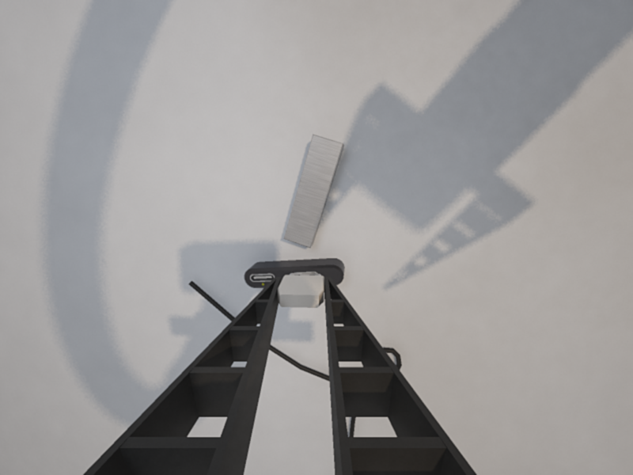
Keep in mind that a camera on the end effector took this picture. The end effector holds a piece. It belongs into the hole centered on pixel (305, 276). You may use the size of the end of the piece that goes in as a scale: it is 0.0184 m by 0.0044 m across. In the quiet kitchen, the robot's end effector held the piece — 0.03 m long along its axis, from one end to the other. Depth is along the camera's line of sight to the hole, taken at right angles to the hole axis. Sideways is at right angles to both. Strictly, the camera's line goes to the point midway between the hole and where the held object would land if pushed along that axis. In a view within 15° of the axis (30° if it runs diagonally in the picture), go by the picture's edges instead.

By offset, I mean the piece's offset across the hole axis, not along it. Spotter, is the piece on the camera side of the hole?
Yes
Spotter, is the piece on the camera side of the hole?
Yes
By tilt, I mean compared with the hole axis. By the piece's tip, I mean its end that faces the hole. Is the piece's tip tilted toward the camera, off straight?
No.
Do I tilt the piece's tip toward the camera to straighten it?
Yes.
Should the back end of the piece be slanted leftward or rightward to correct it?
It should be slanted leftward.
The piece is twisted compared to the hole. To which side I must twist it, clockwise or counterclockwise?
Counterclockwise
